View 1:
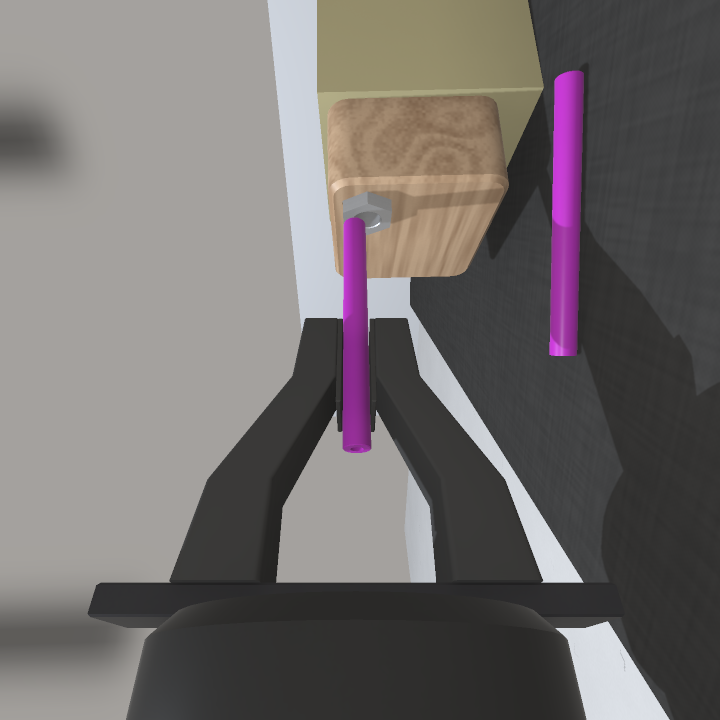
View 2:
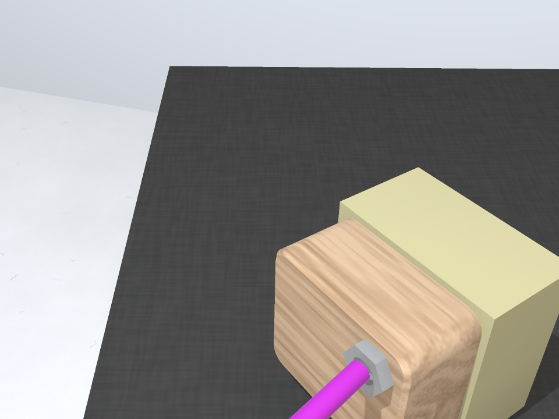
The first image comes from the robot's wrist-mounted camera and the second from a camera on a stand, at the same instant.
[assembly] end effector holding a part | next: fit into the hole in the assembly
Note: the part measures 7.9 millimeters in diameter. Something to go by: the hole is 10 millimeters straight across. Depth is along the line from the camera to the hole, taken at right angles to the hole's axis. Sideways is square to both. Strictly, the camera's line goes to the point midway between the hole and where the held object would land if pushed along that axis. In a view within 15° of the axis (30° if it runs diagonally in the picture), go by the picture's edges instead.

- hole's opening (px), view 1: (367, 220)
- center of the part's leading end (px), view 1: (354, 225)
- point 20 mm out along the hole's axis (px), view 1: (369, 269)
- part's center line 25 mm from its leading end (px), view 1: (355, 281)
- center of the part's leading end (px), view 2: (359, 370)
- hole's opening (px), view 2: (362, 371)
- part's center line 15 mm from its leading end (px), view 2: (331, 397)
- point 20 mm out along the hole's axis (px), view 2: (315, 400)
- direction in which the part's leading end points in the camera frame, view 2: [0.67, -0.42, 0.61]
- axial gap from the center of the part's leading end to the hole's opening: 0.3 cm
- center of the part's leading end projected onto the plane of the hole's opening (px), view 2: (367, 366)
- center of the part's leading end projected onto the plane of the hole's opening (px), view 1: (354, 217)

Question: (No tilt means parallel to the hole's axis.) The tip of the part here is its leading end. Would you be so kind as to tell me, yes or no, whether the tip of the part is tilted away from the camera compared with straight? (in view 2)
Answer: Yes

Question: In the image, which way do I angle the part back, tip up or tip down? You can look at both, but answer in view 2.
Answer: Tip down

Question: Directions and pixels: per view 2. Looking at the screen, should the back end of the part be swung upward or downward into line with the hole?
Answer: upward

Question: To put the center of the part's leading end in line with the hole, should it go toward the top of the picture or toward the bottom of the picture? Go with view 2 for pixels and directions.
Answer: down

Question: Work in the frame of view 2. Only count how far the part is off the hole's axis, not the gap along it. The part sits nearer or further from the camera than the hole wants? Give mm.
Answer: Nearer, 5 mm.

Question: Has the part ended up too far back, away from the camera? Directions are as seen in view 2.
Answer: No
